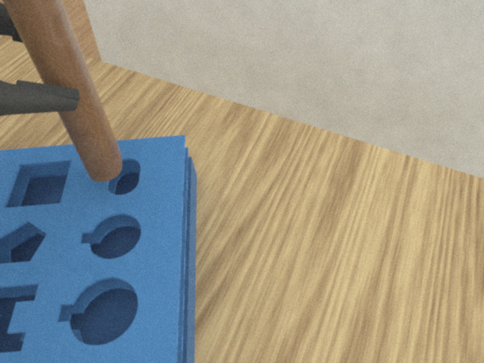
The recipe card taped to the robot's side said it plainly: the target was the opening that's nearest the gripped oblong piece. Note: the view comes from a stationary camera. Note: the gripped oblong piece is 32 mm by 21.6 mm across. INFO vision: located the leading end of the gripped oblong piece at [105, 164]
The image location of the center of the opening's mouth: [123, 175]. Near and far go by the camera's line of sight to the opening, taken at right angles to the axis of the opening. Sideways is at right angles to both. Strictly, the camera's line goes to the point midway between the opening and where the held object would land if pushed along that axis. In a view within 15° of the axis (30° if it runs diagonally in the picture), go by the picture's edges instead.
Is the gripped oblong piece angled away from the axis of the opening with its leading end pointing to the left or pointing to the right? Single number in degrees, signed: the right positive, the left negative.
-3
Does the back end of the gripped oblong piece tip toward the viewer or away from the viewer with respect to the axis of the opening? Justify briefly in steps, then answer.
If it were straight, the gripped oblong piece would be seen about 45° from end-on
It's seen about 51° from end-on
Its back end leans 51 - 45 = 6° away from the viewer, so its leading end points toward the viewer
Final answer: Away
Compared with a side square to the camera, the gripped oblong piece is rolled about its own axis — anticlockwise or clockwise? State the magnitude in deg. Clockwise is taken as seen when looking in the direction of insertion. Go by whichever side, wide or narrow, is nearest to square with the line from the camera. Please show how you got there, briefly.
Across its leading end, its midline runs from [89, 168] to [122, 161]
Square to the camera, that would run from [89, 171] to [121, 158]
So it's rolled about 16° clockwise
Final answer: Clockwise, 16 deg
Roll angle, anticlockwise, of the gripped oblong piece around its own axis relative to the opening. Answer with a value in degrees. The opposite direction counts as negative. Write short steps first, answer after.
Across its leading end, its midline runs from [89, 168] to [122, 161]
Matched to the opening, that would run from [89, 166] to [121, 163]
So it's rolled about 9° anticlockwise
Final answer: 9
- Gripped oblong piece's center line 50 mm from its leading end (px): [78, 101]
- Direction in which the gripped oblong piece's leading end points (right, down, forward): [0.07, 0.69, 0.72]
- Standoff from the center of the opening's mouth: 13.1 mm
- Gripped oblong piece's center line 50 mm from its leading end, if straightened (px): [76, 108]
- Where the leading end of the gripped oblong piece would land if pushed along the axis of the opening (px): [111, 177]
